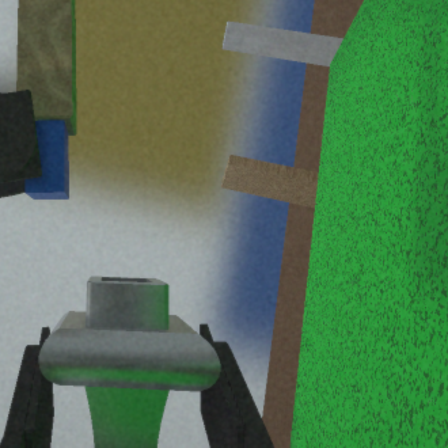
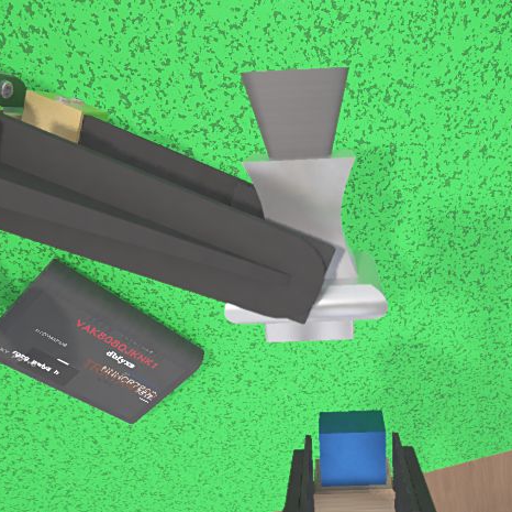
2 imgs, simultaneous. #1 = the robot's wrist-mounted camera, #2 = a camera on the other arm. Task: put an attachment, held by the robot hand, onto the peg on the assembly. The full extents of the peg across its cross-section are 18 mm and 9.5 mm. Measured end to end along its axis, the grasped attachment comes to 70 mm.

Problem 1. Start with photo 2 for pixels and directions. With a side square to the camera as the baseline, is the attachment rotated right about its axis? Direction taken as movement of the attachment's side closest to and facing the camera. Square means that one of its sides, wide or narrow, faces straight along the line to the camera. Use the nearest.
no

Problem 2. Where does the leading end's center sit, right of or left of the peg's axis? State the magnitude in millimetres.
10.5 mm left

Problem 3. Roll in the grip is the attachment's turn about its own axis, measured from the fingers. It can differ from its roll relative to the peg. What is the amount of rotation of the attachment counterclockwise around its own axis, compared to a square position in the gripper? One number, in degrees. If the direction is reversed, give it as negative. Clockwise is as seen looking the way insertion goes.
0

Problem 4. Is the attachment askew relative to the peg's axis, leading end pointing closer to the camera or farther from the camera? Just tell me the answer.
farther

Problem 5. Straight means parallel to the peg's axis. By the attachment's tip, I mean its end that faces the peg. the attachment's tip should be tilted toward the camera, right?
yes

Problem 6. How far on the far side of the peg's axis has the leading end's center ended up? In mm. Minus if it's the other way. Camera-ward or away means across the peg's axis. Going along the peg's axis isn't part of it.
18.8

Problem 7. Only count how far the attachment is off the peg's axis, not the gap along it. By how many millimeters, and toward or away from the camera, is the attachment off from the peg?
18.8 mm away from the camera.
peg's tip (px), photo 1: [48, 196]
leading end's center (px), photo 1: [125, 279]
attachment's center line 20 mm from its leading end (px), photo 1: [124, 375]
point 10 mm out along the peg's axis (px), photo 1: [48, 236]
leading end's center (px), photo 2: [310, 327]
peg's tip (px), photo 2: [351, 421]
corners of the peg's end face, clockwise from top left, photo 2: [319, 411], [381, 409], [386, 431], [318, 433]
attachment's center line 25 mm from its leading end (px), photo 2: [305, 248]
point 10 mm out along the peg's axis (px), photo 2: [350, 390]
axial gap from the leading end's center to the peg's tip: 20.1 mm
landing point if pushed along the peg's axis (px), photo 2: [314, 384]
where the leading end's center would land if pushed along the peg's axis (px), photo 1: [122, 190]

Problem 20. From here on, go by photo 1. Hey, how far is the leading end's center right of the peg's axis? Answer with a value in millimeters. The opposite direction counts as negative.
18.3
